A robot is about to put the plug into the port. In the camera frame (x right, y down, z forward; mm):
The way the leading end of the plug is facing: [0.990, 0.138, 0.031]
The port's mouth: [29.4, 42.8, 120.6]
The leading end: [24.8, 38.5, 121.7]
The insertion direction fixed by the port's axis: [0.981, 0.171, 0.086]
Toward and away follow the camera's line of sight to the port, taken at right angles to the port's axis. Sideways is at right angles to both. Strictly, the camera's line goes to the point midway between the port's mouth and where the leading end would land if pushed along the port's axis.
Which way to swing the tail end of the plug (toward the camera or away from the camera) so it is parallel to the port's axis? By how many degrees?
Toward, 4°

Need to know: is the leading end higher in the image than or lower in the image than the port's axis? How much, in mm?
Higher, 3.7 mm

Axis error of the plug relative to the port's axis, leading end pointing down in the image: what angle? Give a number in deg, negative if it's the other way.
-1

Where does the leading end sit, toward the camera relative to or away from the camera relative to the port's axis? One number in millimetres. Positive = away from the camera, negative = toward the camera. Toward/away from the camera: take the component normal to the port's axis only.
+0.4
